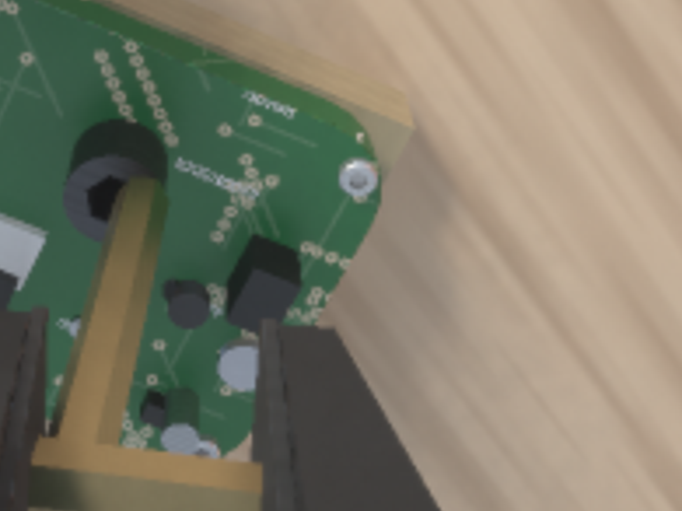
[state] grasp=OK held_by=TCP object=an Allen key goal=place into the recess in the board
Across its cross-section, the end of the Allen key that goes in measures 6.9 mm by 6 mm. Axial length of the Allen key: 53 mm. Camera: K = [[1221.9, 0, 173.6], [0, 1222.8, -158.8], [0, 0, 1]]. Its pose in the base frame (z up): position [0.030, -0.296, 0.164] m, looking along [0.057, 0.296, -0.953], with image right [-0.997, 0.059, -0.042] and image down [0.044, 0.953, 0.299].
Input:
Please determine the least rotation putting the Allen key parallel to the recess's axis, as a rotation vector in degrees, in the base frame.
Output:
[-3, -4, 0]

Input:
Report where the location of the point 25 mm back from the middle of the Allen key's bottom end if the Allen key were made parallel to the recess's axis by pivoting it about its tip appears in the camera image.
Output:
[128, 326]

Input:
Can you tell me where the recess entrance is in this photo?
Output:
[113, 201]

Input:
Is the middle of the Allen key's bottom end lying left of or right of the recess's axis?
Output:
Right

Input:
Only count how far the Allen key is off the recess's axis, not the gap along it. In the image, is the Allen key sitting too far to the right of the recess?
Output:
Yes

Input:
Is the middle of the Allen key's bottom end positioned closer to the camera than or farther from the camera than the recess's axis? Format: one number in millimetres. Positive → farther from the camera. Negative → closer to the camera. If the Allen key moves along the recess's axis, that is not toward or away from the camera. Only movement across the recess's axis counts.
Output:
-2

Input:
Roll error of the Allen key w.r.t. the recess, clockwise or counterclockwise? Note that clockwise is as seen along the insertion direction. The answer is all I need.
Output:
Counterclockwise

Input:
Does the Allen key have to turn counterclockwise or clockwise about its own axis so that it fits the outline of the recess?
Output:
Clockwise

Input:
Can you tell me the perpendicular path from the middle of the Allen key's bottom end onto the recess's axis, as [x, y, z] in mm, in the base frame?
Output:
[4.0, 0.9, 0.0]

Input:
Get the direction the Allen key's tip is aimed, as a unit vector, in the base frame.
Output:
[-0.07, 0.05, -1.00]

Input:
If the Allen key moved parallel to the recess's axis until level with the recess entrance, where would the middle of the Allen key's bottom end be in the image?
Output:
[143, 194]

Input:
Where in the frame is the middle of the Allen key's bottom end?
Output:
[143, 196]

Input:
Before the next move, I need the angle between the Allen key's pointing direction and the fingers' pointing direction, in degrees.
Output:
5

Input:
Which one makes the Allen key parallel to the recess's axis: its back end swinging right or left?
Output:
Right

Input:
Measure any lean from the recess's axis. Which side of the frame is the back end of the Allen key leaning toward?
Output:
Left

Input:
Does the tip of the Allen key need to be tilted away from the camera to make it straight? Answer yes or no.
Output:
no

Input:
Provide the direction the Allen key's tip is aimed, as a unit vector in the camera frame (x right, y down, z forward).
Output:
[0.11, -0.25, 0.96]
